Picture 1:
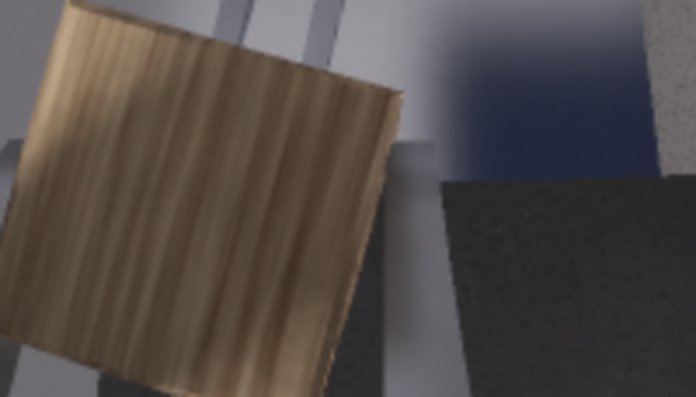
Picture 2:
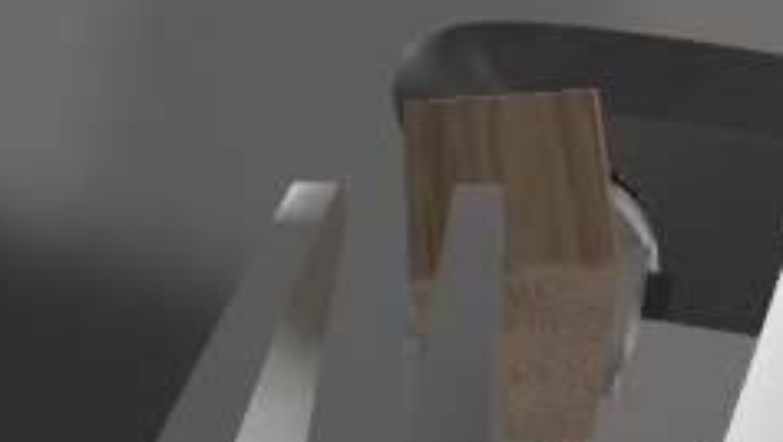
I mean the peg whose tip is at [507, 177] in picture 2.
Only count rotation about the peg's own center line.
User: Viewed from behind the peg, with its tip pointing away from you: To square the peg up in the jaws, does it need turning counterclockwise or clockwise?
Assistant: counterclockwise
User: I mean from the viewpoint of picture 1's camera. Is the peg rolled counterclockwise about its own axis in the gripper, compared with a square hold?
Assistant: no
